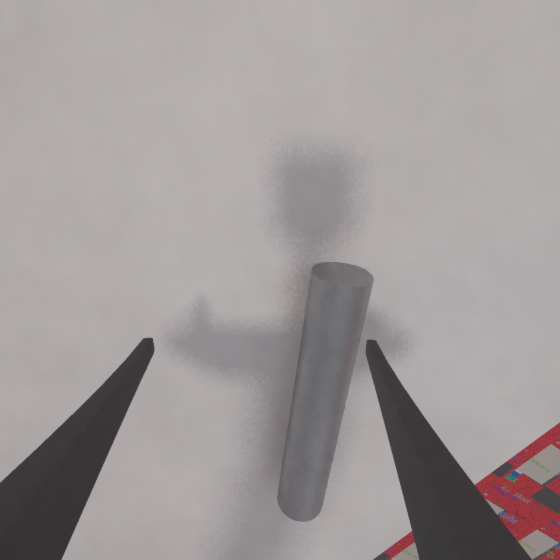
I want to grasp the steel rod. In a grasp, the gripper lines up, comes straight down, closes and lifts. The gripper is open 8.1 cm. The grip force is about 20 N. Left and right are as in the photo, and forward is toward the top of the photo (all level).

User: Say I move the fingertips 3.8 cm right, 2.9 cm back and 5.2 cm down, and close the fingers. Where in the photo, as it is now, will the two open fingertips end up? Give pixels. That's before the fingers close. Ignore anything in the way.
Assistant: (262, 336) and (415, 337)

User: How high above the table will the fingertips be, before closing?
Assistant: 2.7 cm

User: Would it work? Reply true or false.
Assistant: false
